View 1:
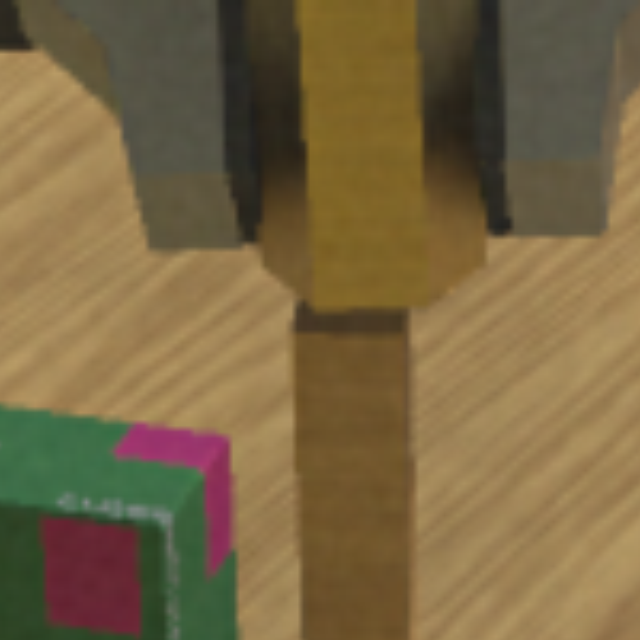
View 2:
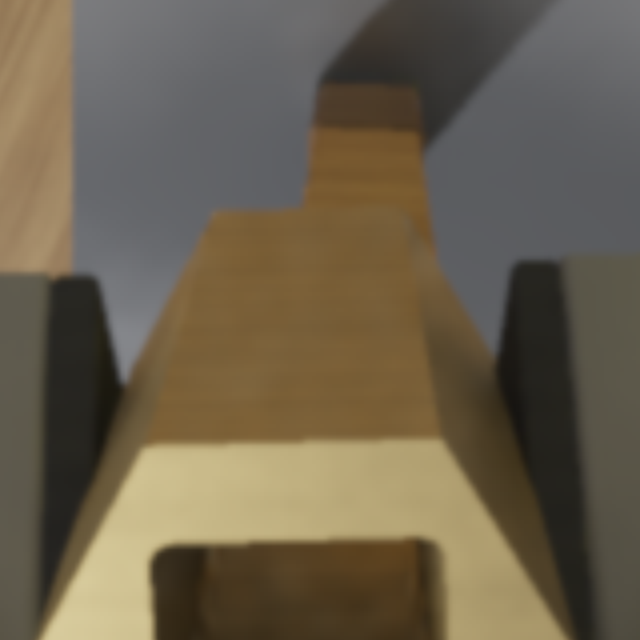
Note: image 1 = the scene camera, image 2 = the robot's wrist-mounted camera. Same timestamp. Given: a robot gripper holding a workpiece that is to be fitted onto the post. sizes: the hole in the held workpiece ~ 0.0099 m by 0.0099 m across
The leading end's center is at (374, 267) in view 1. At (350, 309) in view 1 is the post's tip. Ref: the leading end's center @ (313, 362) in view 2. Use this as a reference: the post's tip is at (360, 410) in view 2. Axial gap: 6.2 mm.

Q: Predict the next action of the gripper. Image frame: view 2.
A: Twist the workpiece 3 deg clockwise, as seen from its rear end. Move the workpiece 3 mm right and 4 mm away from the camera. Then push it straight on.
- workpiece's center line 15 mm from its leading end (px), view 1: (366, 103)
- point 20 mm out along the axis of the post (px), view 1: (343, 93)
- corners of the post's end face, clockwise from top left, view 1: (300, 283), (410, 286), (401, 336), (289, 333)
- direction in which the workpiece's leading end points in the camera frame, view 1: [0.00, 0.81, 0.58]
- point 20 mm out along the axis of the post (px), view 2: (358, 539)
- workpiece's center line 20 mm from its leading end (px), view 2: (308, 492)
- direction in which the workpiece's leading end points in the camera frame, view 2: [-0.01, -0.33, 0.94]
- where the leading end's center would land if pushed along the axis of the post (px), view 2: (316, 331)
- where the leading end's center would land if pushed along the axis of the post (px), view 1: (376, 334)
